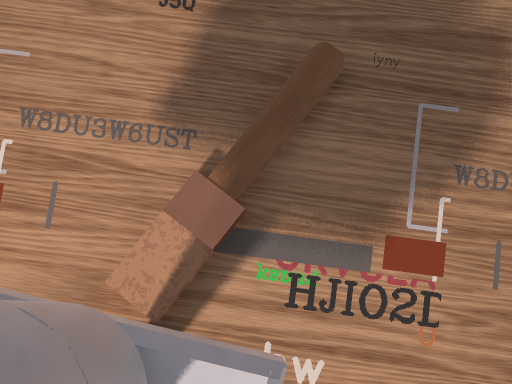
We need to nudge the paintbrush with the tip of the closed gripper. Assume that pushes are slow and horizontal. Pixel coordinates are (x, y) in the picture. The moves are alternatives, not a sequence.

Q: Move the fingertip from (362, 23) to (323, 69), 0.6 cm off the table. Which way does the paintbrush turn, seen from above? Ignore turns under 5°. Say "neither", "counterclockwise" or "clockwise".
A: neither

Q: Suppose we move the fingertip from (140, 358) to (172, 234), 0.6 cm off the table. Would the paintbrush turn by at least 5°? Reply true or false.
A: true

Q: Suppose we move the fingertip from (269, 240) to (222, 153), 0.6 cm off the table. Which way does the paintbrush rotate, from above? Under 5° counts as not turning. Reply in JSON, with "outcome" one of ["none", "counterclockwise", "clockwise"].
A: {"outcome": "counterclockwise"}

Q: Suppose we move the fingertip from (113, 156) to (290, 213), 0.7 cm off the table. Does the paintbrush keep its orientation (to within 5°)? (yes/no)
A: no

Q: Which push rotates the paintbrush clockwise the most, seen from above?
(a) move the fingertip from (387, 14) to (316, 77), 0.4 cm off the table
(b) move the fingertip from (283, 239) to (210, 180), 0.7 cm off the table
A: (b)

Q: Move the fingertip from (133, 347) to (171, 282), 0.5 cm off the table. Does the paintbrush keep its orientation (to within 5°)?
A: Yes

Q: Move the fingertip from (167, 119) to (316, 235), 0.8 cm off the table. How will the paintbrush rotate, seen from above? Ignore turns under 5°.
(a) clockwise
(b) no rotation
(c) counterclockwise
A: a

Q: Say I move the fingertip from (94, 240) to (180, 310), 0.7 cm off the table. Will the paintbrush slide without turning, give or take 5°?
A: No.

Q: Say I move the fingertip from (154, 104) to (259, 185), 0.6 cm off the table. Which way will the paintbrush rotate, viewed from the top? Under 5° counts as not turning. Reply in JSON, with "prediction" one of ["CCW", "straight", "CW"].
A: {"prediction": "CW"}

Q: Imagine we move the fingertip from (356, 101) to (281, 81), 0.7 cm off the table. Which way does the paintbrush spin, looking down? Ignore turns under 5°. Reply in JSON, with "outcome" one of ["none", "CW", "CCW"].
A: {"outcome": "CCW"}

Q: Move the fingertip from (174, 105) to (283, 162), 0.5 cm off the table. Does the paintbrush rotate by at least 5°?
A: Yes

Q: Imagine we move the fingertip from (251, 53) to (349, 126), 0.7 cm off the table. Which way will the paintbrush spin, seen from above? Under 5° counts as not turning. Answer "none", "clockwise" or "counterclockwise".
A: clockwise
